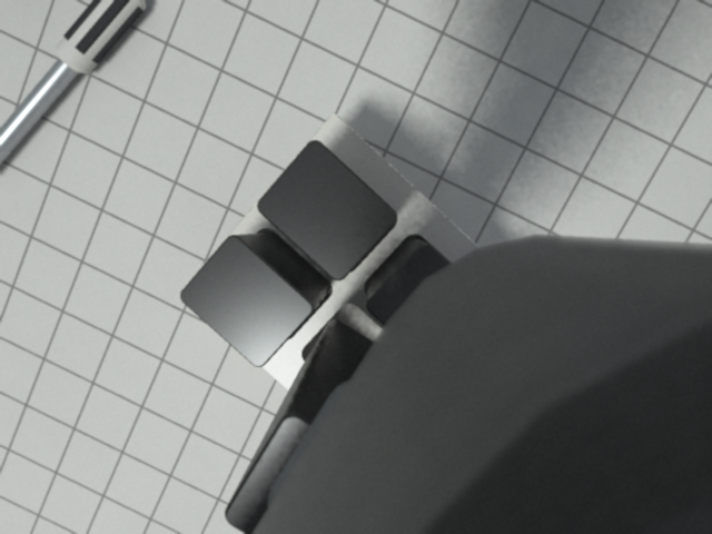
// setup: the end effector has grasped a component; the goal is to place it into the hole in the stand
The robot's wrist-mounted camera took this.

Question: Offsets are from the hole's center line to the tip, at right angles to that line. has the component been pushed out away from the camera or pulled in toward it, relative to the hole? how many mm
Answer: pushed out away from the camera, 2.0 mm
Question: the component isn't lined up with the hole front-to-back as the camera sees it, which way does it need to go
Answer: forward, toward the camera
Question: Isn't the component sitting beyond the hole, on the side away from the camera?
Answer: Yes
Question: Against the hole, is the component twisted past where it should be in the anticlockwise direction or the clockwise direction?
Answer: anticlockwise
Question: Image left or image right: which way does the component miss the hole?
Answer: Image left
